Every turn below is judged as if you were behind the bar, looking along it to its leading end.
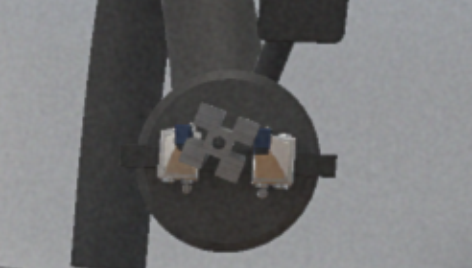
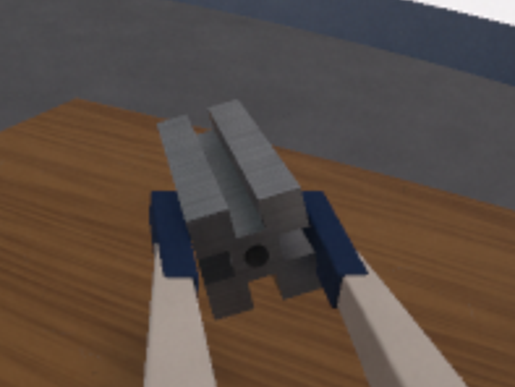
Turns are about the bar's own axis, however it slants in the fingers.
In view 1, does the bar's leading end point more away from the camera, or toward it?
Toward

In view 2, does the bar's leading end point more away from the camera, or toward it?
Away

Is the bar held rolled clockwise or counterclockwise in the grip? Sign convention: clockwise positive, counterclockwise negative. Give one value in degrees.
-18
